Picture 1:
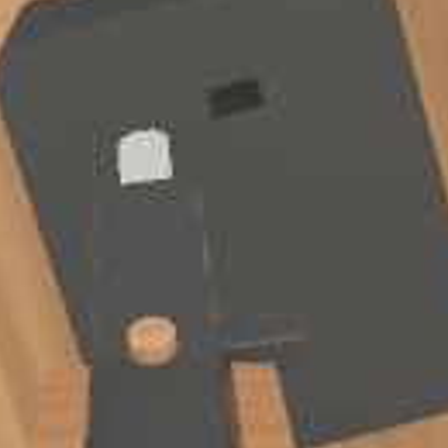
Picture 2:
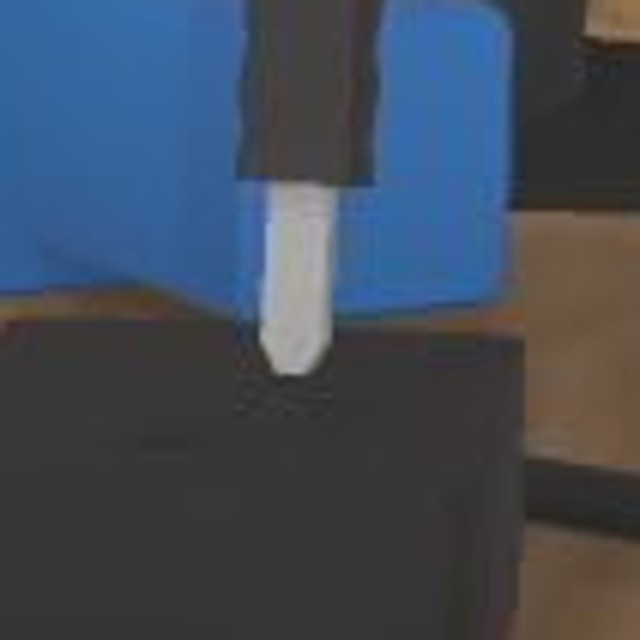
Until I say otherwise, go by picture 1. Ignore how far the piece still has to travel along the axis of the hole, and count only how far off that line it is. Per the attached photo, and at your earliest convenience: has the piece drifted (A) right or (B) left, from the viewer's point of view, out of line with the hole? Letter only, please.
B
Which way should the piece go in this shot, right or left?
It should go right.
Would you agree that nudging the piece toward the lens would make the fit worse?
No
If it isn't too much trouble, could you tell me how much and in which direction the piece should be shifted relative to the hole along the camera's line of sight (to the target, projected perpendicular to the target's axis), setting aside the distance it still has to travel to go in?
1.0 mm toward the camera
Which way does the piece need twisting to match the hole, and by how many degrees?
Counterclockwise, 9°
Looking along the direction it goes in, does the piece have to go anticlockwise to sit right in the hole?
Yes
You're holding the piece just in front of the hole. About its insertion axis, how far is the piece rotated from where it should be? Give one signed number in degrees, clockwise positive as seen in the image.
+9°
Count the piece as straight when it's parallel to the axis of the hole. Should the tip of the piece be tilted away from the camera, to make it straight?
Yes
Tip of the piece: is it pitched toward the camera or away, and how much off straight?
Toward, 10°
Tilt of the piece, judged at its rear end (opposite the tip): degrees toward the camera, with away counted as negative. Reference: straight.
-10°
